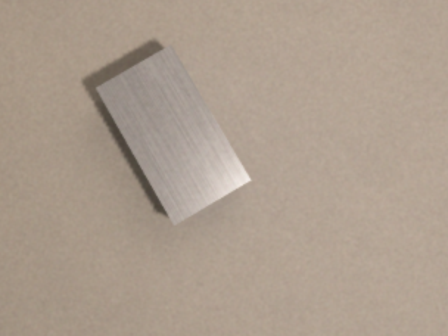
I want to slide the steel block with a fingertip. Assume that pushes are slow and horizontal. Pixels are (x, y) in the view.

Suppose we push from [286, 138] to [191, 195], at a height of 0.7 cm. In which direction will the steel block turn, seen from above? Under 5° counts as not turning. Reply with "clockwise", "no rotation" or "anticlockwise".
clockwise
